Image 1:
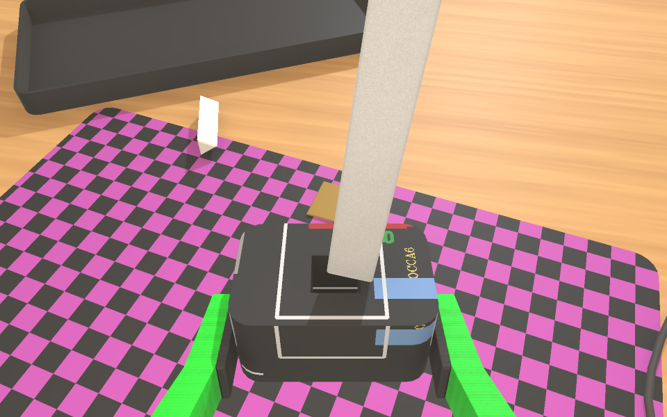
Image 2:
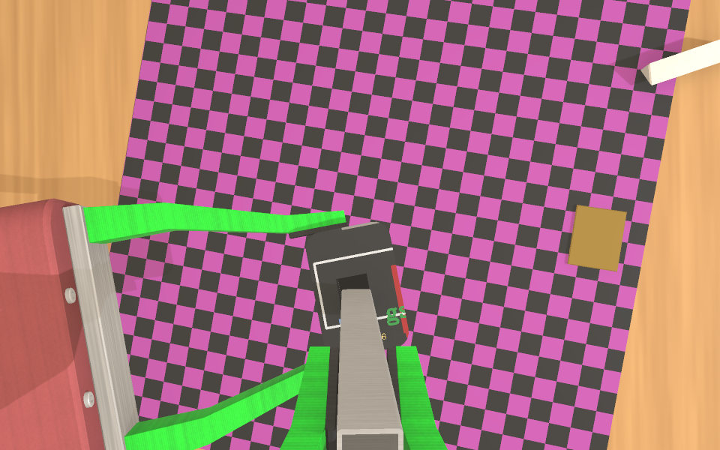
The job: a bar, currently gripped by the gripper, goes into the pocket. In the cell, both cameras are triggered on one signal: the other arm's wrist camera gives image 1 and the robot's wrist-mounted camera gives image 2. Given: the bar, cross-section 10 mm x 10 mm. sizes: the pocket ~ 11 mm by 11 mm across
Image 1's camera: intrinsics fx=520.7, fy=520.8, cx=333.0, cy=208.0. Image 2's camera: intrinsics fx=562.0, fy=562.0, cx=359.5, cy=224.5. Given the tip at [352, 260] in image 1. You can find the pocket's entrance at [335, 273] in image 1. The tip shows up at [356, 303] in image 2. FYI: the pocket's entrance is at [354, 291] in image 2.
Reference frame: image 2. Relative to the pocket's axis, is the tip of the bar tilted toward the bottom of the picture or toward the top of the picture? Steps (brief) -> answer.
Tip at [356, 303]
50 mm back along its center line: [360, 346]
If it were straight, that would be at [354, 325]
The difference has a component of 21.0 px toward the bottom of the picture
At about 3.96 px/mm, that's 21.0 / 3.96 = 5.3 mm
Its back end leans asin(5.3 / 50) = 6° that way, so its tip points toward the top of the picture
So: Up
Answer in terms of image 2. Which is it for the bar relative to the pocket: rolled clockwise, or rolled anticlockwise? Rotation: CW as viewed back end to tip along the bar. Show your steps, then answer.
Across its tip, its midline runs from [341, 303] to [370, 303]
Matched to the pocket, that would run from [342, 306] to [370, 300]
So it's rolled about 11° clockwise
So: Clockwise
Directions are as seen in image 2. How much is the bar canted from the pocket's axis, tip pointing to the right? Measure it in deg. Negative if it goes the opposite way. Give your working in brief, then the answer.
Tip at [356, 303]
50 mm back along its center line: [360, 346]
If it were straight, that would be at [354, 325]
The difference has a component of 5.8 px to the right
At about 3.94 px/mm, that's 5.8 / 3.94 = 1.5 mm
Its back end leans asin(1.5 / 50) = 2° that way, so its tip points to the left
So: -2
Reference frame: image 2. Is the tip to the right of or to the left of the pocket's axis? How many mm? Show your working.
Tip at [356, 303], pocket at [354, 291]
Gap along the axis ≈ 4.1 mm
Pushed straight in, it lands at [356, 302]
Its miss has a component of 2.4 px to the right
Scale that way ≈ 2.85 px/mm
Offset = 2.4 / 2.85 = 0.8 mm
So: 0.8 mm right
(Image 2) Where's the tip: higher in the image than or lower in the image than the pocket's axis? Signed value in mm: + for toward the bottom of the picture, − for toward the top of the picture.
3.7
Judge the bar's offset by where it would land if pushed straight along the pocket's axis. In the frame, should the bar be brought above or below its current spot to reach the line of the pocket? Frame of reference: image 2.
Above
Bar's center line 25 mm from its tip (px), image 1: [370, 171]
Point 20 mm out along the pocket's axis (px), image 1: [335, 207]
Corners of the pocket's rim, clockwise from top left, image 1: [311, 255], [358, 255], [360, 292], [310, 292]
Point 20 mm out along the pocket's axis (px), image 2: [353, 297]
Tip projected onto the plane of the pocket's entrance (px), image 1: [352, 273]
